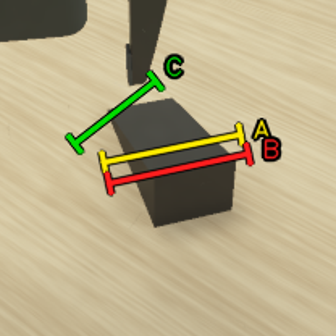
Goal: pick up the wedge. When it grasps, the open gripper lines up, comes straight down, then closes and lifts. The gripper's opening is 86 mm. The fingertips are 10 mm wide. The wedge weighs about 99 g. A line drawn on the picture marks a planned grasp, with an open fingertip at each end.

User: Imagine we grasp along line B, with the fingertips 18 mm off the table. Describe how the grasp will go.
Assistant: It's held firmly, and lifts cleanly.
